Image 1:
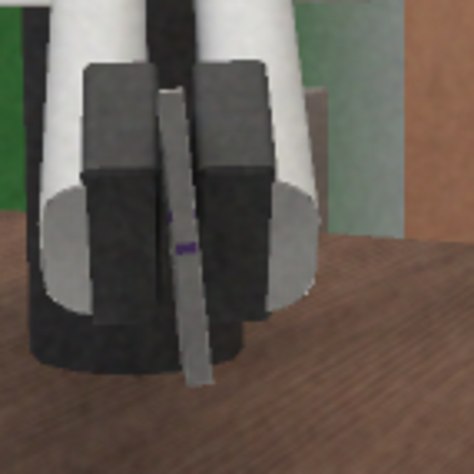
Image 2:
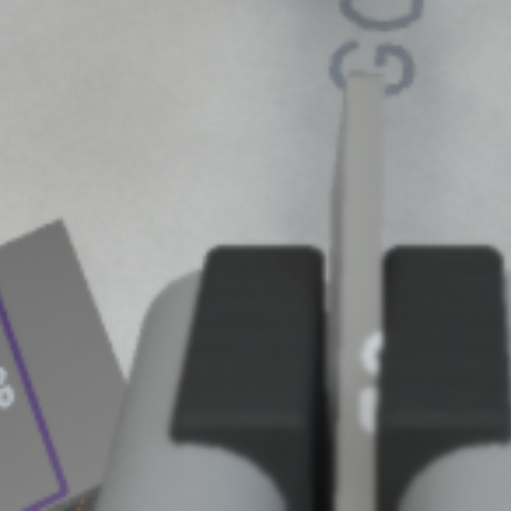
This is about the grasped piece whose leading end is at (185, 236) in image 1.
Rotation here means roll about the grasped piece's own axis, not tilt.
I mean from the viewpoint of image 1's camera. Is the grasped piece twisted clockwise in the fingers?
no
